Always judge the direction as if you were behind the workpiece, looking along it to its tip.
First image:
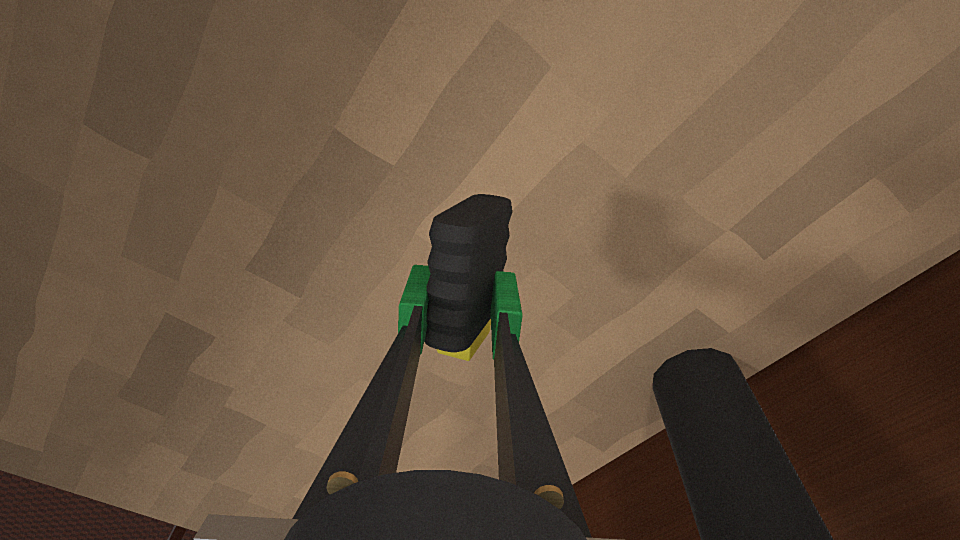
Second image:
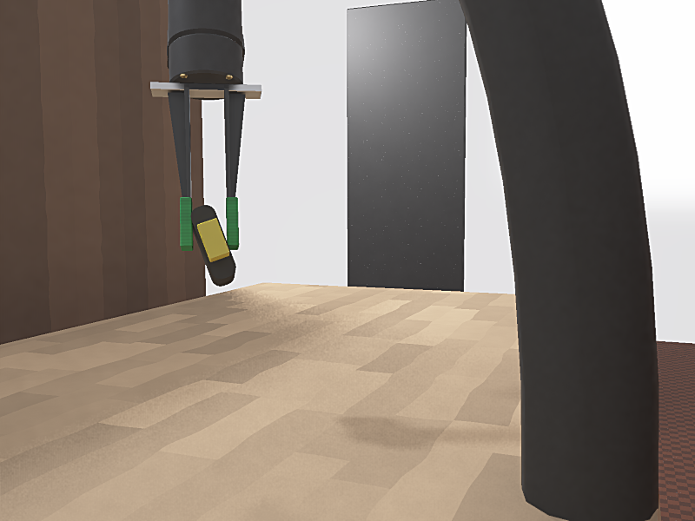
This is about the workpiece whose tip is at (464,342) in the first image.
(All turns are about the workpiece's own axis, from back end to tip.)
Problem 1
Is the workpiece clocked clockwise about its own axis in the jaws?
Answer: Yes
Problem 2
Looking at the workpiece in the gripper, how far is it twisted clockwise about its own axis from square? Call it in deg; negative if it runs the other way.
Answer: 19.1
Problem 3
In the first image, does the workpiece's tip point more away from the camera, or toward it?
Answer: Away
